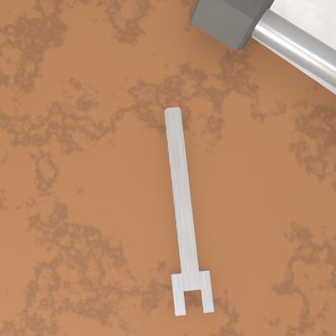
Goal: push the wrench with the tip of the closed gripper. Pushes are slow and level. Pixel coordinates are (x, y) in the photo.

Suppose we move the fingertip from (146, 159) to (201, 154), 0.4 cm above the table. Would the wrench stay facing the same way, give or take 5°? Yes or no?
No
